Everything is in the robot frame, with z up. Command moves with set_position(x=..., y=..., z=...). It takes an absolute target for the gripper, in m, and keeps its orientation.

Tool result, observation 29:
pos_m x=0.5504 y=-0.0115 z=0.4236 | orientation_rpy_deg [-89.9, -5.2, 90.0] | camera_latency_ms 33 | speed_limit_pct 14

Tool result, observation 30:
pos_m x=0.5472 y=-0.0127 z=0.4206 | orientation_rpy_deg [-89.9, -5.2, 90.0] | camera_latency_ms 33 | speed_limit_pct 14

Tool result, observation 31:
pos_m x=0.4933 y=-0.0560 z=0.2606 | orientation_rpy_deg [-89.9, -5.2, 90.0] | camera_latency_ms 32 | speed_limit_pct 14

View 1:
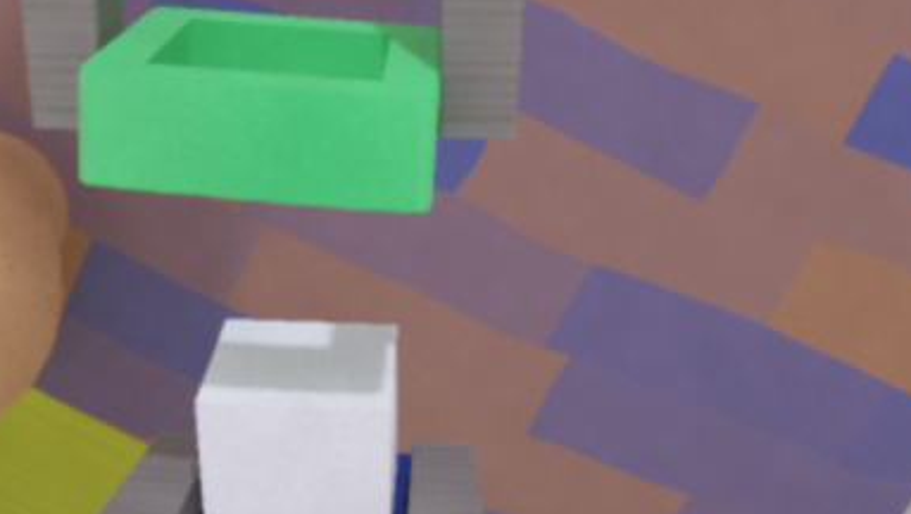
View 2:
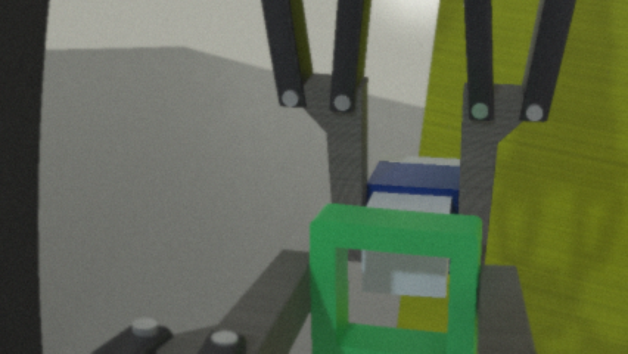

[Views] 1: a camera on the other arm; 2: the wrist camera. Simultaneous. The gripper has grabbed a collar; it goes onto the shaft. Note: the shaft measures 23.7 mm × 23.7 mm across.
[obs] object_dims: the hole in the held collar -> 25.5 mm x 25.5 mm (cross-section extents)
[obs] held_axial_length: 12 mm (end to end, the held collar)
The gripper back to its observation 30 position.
set_position(x=0.5472, y=-0.0127, z=0.4206)
